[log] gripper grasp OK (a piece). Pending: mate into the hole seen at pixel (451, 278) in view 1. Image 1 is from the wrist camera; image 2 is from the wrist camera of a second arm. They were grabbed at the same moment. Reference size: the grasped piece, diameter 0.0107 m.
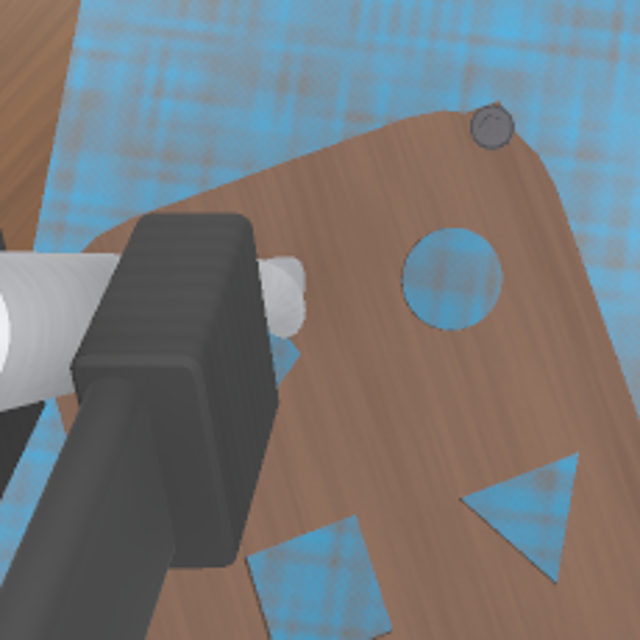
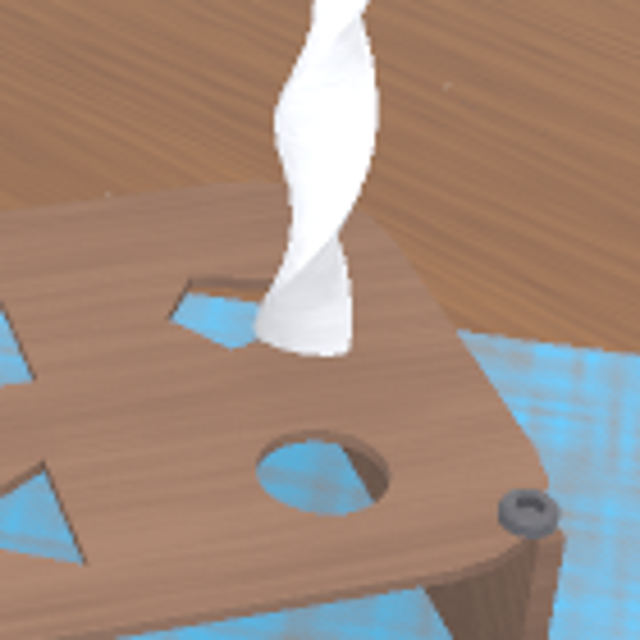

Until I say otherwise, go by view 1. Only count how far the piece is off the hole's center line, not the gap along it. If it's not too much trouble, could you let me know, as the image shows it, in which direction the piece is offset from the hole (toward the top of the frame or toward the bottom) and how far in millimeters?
Toward the bottom of the frame, 2.4 mm
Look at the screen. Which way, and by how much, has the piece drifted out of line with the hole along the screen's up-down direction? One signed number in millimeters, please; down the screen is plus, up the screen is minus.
+2.4 mm
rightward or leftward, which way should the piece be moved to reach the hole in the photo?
rightward
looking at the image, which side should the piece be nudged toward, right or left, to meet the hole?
right
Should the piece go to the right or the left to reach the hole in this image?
The right
